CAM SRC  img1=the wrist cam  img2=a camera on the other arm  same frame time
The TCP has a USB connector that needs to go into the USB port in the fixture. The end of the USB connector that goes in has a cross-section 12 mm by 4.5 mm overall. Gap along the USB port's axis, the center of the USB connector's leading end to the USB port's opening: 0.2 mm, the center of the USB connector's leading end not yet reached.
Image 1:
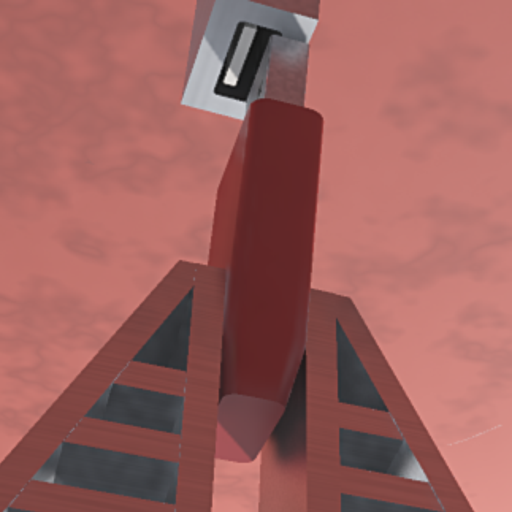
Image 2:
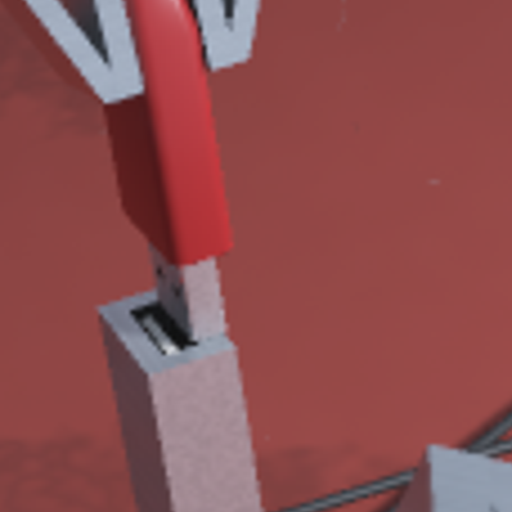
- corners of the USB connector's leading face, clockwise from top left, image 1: x=271, y=32, x=310, y=42, x=282, y=111, x=245, y=102
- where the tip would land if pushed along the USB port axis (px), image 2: x=192, y=317
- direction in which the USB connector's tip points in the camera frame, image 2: [0.14, 0.79, 0.59]
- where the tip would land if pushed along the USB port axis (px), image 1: x=277, y=72
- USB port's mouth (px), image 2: x=164, y=327
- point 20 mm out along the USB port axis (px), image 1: x=229, y=203
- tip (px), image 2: x=192, y=316
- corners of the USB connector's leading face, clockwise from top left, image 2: x=157, y=301, x=190, y=290, x=227, y=332, x=193, y=343
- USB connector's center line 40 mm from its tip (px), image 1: x=245, y=374
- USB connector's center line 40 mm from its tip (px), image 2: x=140, y=15
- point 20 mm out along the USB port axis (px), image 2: x=138, y=182
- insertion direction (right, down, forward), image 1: [0.07, -0.87, 0.50]
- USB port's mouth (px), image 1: x=246, y=63
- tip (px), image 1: x=277, y=73
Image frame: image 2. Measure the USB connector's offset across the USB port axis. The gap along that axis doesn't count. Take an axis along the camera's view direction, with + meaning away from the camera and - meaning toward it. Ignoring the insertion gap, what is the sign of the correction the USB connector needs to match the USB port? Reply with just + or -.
-
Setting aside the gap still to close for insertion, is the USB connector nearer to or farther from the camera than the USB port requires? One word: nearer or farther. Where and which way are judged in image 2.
farther
